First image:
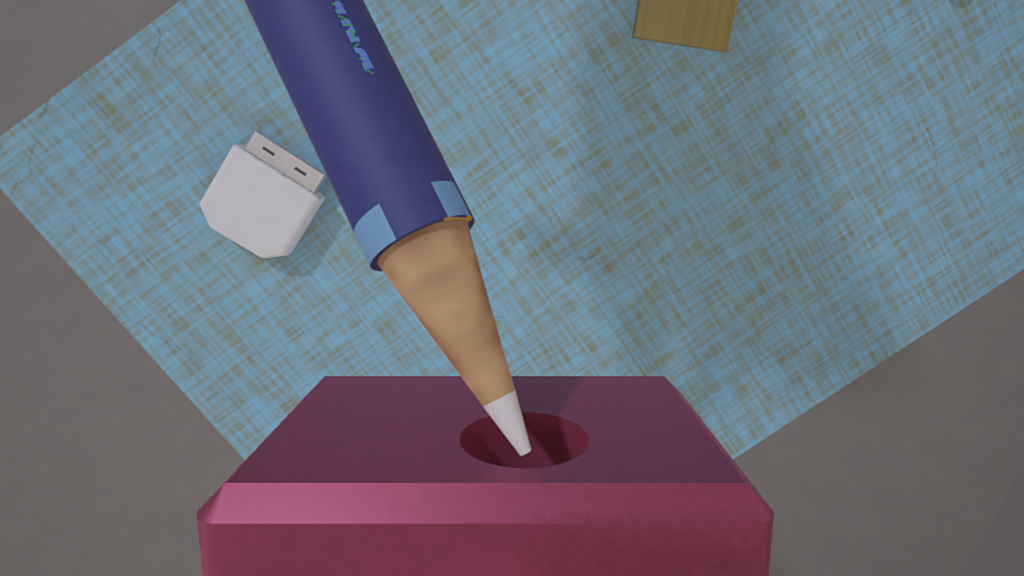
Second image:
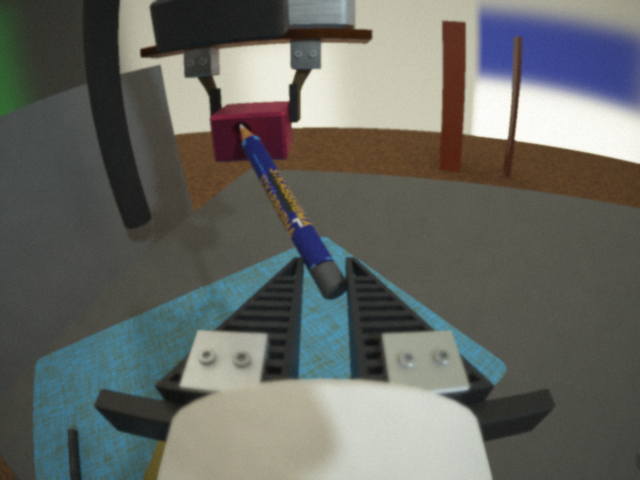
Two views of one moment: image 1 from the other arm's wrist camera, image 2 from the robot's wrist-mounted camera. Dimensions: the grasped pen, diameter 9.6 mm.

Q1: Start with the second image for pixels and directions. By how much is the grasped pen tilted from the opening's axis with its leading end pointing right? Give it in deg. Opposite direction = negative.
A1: -26.7
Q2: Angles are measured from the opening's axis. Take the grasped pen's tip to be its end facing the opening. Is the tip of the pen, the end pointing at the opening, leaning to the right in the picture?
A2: No
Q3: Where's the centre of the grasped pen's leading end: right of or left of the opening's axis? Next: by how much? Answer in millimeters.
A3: 0 mm
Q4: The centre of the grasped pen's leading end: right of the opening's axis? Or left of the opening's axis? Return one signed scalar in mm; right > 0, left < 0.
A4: 0
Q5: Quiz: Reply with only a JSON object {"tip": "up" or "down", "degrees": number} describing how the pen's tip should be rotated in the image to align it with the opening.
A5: {"tip": "down", "degrees": 17.6}
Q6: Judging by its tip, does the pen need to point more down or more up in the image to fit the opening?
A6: down
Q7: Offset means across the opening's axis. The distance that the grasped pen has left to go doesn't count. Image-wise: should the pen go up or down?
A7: Down
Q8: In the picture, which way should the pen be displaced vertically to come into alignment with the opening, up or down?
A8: Down
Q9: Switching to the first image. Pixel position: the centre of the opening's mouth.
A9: (524, 437)
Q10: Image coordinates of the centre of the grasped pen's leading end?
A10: (525, 452)
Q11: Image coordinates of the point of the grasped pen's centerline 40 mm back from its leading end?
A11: (323, 39)
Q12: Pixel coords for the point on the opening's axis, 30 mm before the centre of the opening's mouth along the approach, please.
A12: (525, 70)
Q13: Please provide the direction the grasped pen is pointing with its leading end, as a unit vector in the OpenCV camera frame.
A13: [0.45, 0.88, -0.15]
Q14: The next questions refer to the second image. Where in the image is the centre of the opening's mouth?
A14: (241, 131)
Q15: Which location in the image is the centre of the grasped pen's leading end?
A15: (240, 125)
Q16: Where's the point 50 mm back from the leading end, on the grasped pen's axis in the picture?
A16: (272, 182)
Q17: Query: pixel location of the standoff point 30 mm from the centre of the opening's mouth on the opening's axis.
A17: (227, 149)
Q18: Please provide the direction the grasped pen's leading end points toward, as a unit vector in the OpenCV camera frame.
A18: [-0.45, -0.72, 0.52]
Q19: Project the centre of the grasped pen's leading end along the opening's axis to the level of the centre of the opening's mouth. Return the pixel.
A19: (240, 125)
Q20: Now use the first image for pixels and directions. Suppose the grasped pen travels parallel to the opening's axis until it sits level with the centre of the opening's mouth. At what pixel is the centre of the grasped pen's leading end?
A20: (525, 457)
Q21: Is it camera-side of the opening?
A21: Yes.
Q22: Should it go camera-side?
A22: No.
